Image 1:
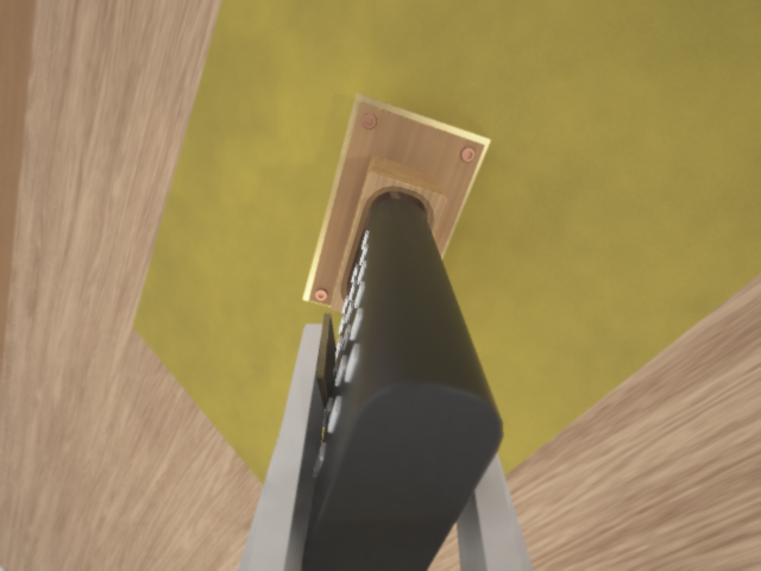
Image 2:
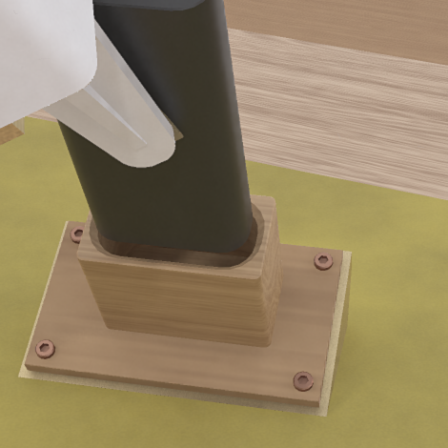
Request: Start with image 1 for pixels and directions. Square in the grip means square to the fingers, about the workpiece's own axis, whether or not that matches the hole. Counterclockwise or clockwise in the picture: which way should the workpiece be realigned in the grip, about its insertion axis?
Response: counterclockwise
